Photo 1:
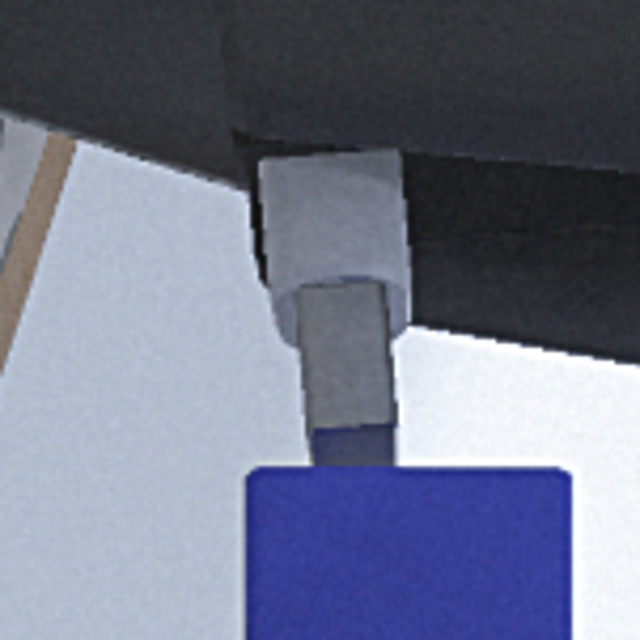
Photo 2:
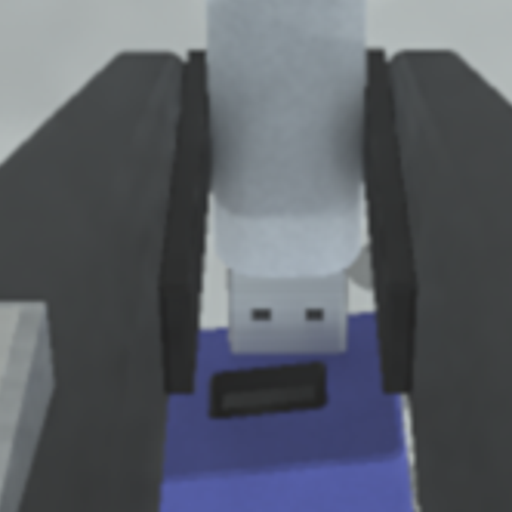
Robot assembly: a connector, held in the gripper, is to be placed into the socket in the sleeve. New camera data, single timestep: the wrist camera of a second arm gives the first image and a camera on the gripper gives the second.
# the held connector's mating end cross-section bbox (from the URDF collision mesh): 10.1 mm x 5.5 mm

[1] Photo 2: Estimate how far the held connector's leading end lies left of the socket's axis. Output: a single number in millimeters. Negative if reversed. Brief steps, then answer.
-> Leading end at (288, 334), socket at (267, 390)
Gap along the axis ≈ 3.1 mm
Pushed straight in, it lands at (292, 360)
Its miss has a component of 30.4 px right
Scale that way ≈ 11.51 px/mm
Offset = 30.4 / 11.51 = 2.6 mm
=> -2.6

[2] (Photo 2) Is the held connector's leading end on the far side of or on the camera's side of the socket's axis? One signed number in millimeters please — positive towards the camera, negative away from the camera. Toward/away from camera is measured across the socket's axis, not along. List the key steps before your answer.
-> Photo 2: leading end at (288, 334), socket at (267, 390)
Photo 1: leading end at (355, 459), socket at (409, 504)
Let g be the gap along the axis, d the offset away from photo 2's camera, and s the offset to the right in photo 2
s ≈ 2.6 mm
In photo 2 it looks 4.2 mm out along the axis: 0.71 g + 0.71 d - 0.01 s = 4.2
In photo 1 it looks -3.2 mm across the axis (right is positive): -0.99 d - 0.13 s = -3.2
Solving: g = 3.1 mm, d = 2.9 mm
=> -2.9

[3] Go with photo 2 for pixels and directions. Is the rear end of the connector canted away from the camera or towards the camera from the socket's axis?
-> Away

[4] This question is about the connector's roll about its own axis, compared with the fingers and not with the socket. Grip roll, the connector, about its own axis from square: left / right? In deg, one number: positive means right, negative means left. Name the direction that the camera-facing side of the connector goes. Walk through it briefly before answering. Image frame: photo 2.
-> Across its leading end, its midline runs from (230, 335) to (346, 334)
Square in the fingers, that would run from (230, 335) to (346, 334)
So it's rolled about 0°
=> 0

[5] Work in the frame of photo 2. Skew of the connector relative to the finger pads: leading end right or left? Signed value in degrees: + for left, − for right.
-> 0
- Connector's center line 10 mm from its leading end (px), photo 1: (341, 302)
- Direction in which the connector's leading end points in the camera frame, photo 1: [0.09, 0.98, -0.15]
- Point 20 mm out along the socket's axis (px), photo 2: (231, 210)
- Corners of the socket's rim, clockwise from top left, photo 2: (209, 372), (326, 359), (328, 408), (206, 421)
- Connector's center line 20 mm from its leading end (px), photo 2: (286, 136)
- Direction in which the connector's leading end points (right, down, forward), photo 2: [0.00, 0.87, 0.49]
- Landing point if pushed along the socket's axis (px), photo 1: (355, 511)
